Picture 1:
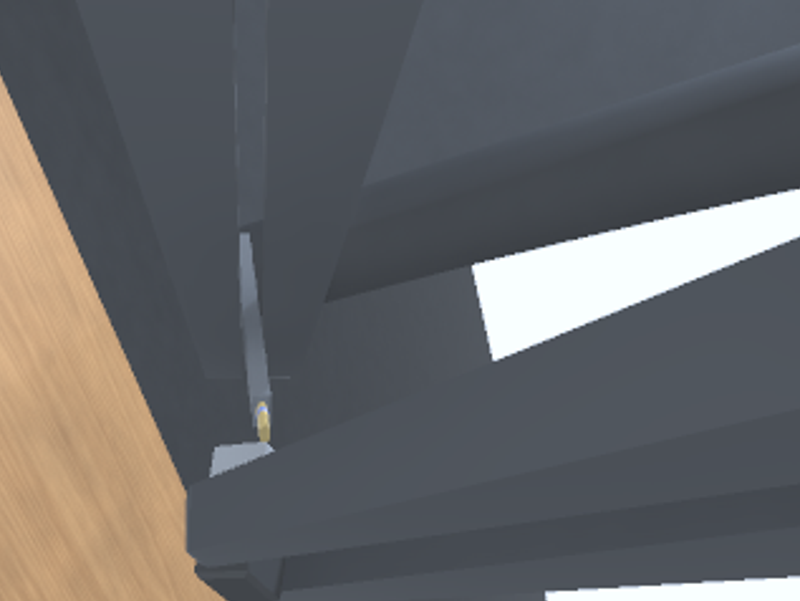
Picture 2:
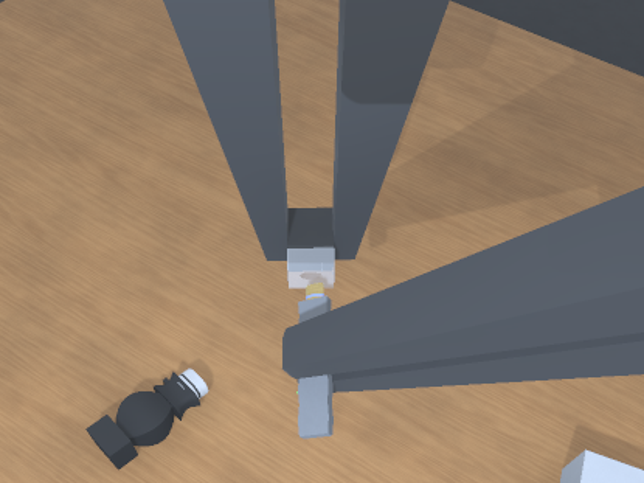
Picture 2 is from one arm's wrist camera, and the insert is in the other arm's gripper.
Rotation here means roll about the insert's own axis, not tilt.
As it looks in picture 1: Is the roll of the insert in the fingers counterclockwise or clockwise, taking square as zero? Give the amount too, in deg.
0°
